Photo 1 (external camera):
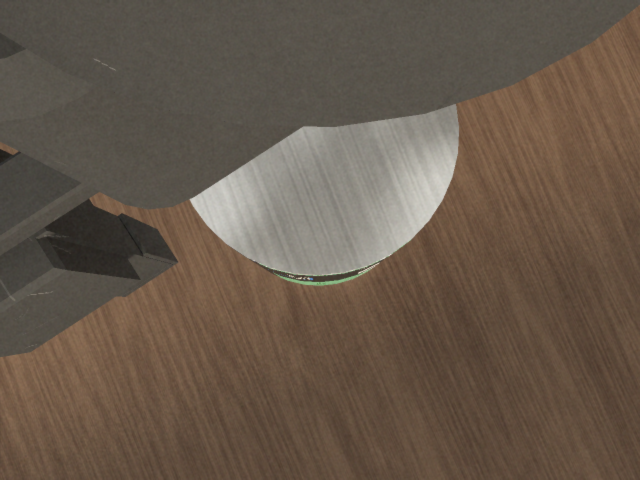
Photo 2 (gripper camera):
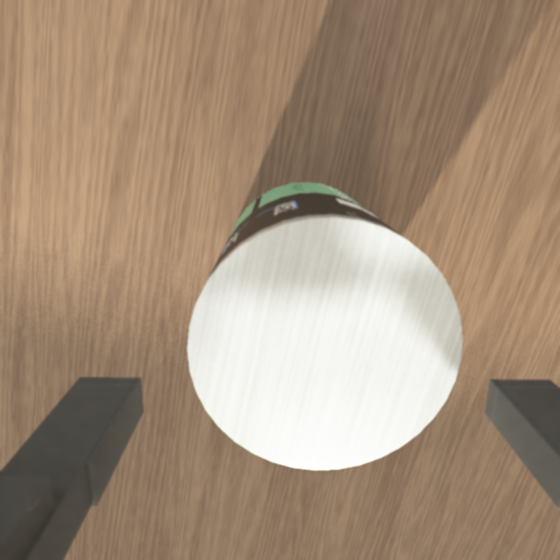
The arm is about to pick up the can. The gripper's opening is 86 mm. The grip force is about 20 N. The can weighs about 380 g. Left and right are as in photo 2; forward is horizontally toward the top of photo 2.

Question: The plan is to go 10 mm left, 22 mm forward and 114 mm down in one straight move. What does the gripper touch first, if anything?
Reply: The can
